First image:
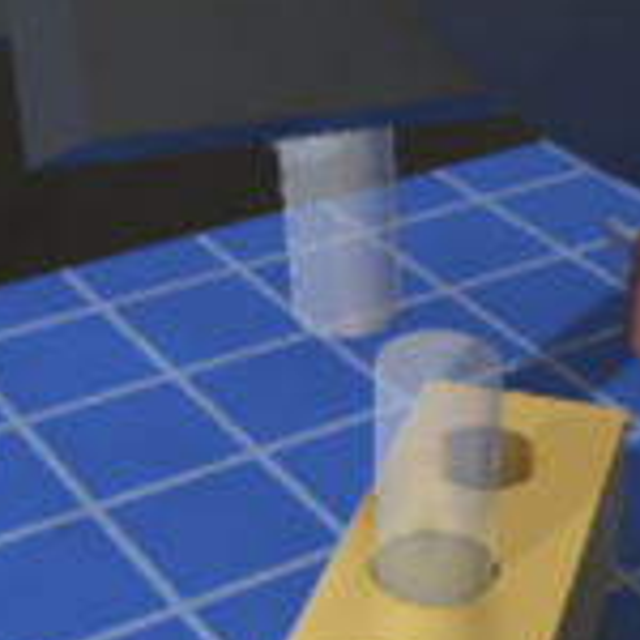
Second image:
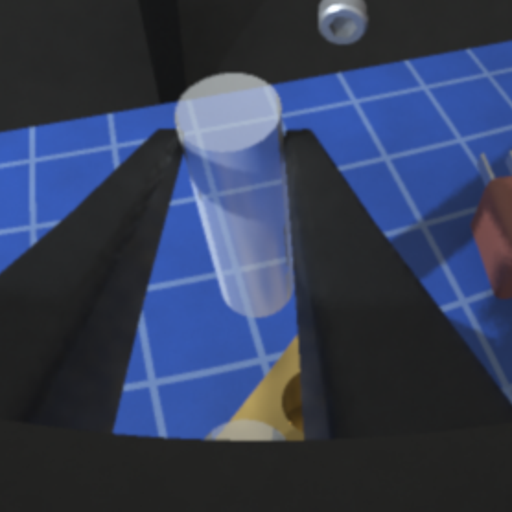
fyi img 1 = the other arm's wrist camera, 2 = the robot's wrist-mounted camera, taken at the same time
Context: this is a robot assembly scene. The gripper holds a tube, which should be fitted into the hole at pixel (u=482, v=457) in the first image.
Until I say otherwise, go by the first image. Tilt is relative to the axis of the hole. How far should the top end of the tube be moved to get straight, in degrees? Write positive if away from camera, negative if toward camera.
+5°

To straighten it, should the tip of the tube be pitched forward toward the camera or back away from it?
The tip should be pitched forward toward the camera.

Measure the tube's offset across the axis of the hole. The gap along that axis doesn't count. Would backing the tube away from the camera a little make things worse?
Yes

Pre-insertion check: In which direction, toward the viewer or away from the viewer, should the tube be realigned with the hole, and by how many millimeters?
Toward the viewer, 18.9 mm

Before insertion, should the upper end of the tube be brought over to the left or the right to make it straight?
right

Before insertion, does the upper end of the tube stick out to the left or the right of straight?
left

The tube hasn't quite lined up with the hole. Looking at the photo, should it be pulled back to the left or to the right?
It should be pulled back to the right.

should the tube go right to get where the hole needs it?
yes

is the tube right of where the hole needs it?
no
